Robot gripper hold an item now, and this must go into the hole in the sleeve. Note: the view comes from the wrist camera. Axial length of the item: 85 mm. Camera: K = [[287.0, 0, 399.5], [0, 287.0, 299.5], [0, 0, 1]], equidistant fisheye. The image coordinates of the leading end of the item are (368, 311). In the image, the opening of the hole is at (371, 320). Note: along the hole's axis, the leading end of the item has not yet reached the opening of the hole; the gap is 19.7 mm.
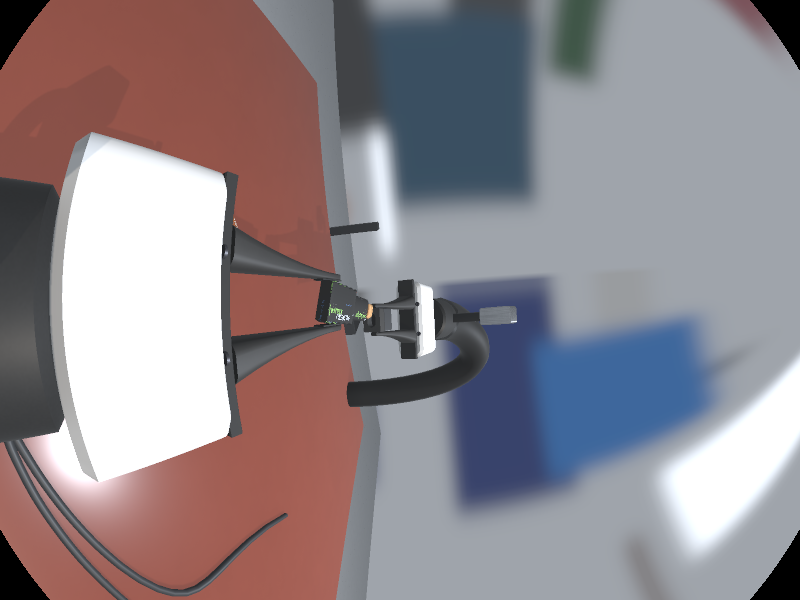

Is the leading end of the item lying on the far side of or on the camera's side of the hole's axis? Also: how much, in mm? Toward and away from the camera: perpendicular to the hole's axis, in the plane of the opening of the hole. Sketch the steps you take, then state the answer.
Leading end at (368, 311), hole at (371, 320)
Gap along the axis ≈ 19.7 mm
Pushed straight in, it lands at (377, 311)
Its miss has a component of 6.1 px towards the camera
Scale that way ≈ 1.09 px/mm
Offset = 6.1 / 1.09 = 5.6 mm
Answer: 5.6 mm to the camera's side
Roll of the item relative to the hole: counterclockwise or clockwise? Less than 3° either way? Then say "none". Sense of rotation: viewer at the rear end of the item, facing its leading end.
Clockwise
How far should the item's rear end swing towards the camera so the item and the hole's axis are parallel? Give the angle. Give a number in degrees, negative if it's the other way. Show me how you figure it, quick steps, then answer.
If it were straight, the item would be seen about 22° from end-on
It's seen about 16° from end-on
Its rear end leans 22 - 16 = 6° towards the camera, so its leading end points away from the camera
Answer: -6
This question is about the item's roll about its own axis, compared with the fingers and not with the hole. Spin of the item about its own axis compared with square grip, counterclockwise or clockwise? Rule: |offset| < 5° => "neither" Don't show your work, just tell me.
Clockwise
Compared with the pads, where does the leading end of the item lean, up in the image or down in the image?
Down
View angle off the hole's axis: 22°
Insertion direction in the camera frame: [0.28, 0.04, 0.96]
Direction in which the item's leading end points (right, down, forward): [0.16, 0.10, 0.98]
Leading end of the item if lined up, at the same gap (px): (362, 320)
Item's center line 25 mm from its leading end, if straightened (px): (354, 310)
